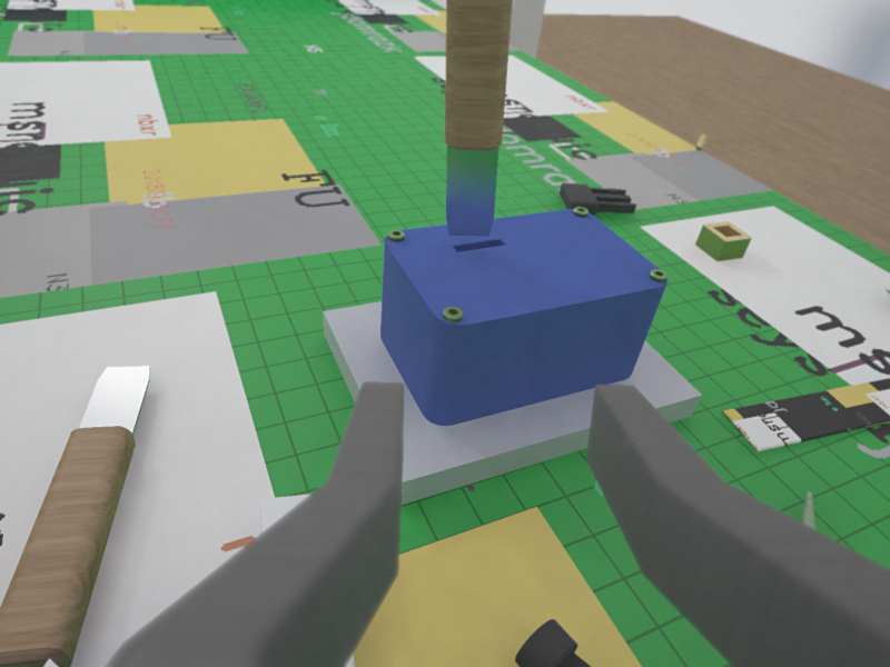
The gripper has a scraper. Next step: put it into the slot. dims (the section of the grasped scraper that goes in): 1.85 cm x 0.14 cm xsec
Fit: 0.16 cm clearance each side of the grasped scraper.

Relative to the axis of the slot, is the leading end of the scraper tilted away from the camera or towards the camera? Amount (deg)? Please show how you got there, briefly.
Leading end at [469, 235]
50 mm back along its center line: [474, 107]
If it were straight, that would be at [487, 107]
The difference has a component of 1.2 px towards the camera
At about 0.94 px/mm, that's 1.2 / 0.94 = 1.3 mm
Its top leans asin(1.3 / 50) = 1° that way, so its leading end points away from the camera
=> 1° away
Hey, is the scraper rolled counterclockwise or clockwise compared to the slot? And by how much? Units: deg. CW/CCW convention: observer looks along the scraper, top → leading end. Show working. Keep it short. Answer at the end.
Across its leading end, its midline runs from [449, 234] to [489, 235]
Matched to the slot, that would run from [450, 239] to [486, 231]
So it's rolled about 25° clockwise
=> 25° clockwise
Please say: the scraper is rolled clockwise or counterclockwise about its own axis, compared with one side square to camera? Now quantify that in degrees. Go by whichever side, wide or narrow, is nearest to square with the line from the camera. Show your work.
Across its leading end, its midline runs from [449, 234] to [489, 235]
Square to the camera, that would run from [449, 234] to [489, 236]
So it's rolled about 2° counterclockwise
=> 2° counterclockwise
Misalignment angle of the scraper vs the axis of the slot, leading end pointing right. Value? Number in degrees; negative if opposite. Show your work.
Leading end at [469, 235]
50 mm back along its center line: [474, 107]
If it were straight, that would be at [487, 107]
The difference has a component of 12.4 px left
At about 2.91 px/mm, that's 12.4 / 2.91 = 4.3 mm
Its top leans asin(4.3 / 50) = 5° that way, so its leading end points right
=> +5
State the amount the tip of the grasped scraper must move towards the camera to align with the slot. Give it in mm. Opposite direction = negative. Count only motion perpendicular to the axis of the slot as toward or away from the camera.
-0.8
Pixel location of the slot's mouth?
[479, 244]
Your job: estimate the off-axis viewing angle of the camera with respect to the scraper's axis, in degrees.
60
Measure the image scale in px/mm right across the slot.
2.5
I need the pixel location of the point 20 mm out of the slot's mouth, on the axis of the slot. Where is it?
[486, 199]
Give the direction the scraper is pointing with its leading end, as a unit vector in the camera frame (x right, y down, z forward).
[-0.01, 0.77, 0.63]
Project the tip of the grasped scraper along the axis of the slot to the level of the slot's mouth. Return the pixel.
[467, 244]
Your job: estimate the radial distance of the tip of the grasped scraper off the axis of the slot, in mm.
4.8
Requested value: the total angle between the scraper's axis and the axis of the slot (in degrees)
5
